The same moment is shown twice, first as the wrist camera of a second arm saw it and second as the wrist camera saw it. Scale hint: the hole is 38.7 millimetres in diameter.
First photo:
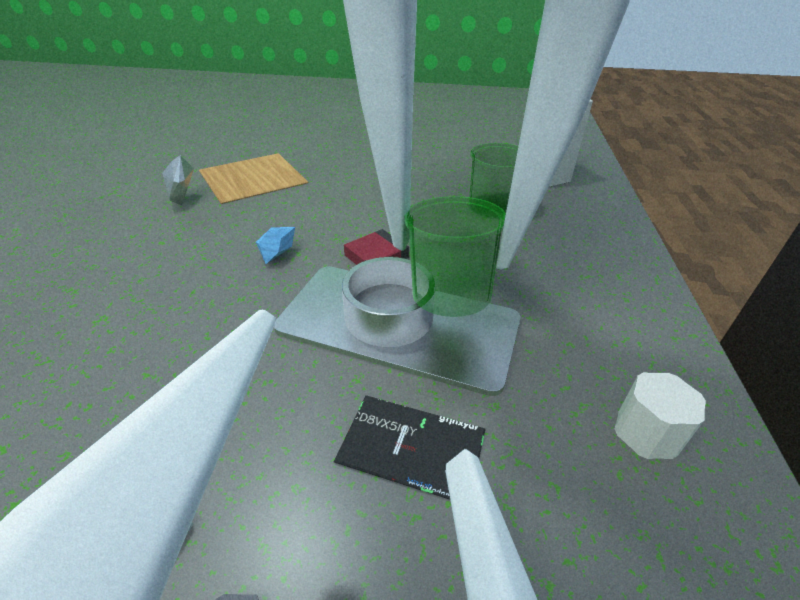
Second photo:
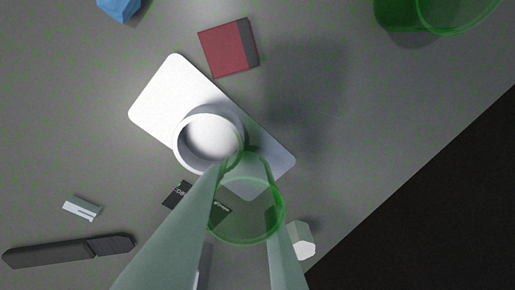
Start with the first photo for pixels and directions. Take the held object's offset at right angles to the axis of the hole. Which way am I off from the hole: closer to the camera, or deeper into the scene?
Closer to the camera.
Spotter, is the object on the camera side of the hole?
Yes
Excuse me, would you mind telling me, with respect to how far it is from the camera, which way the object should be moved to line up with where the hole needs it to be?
Farther from the camera
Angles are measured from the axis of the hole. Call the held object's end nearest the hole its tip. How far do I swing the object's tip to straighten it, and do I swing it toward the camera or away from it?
6°, away from the camera
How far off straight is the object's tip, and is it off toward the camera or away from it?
6°, toward the camera
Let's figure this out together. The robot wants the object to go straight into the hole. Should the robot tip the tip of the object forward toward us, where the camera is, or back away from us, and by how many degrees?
Back away from us, 6 degrees.
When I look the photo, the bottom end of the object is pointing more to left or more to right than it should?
right
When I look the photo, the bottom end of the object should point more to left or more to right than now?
left
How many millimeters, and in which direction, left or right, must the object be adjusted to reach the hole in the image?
29.8 mm, left
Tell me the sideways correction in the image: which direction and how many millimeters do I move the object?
Left, 29.8 mm
